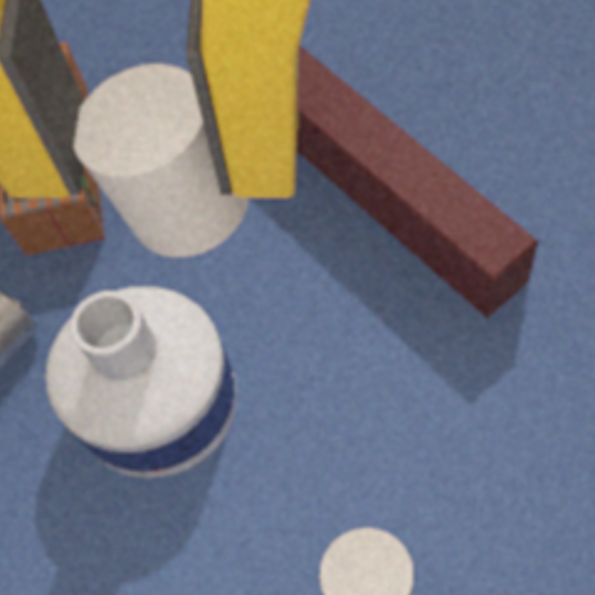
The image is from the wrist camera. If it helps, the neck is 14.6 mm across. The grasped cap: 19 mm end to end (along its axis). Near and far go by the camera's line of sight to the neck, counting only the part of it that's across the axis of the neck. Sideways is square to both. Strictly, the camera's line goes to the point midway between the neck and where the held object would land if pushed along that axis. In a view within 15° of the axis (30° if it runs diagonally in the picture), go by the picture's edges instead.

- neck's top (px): x=105, y=321
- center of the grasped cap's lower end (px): x=190, y=205
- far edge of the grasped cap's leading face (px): x=167, y=165
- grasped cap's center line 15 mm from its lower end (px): x=151, y=140
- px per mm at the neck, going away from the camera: 4.2
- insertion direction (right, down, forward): [0.06, 0.38, 0.92]
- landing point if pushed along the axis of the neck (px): x=242, y=341

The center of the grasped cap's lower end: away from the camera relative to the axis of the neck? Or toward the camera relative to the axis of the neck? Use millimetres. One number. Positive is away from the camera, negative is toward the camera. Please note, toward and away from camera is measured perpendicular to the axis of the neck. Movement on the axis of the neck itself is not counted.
-18.4

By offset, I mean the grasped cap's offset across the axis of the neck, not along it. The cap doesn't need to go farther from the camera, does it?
Yes, it does.

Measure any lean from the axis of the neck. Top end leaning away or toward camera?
away
